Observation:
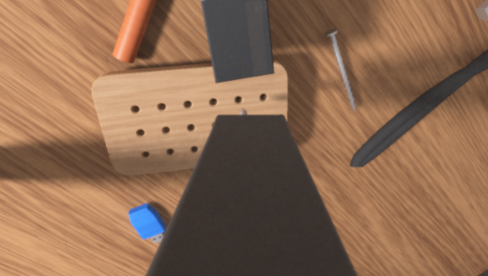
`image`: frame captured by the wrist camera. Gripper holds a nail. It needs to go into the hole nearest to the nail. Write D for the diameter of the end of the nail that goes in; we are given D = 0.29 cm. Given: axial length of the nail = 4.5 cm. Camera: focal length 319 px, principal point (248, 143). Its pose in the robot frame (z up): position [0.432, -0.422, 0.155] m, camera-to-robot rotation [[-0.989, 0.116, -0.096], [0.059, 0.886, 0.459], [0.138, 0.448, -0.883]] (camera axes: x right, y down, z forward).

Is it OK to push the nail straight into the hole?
Yes. It's lined up and straight, so guide it straight in.

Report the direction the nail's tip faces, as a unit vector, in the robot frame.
[-0.01, 0.01, -1.00]
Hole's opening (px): (239, 99)
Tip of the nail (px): (242, 108)
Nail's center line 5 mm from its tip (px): (243, 112)
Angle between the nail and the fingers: 8 deg
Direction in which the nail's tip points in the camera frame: [-0.13, -0.44, 0.89]
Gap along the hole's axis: 11.3 mm
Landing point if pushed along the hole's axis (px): (239, 99)
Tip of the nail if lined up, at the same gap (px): (242, 108)
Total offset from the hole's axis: 0.0 mm
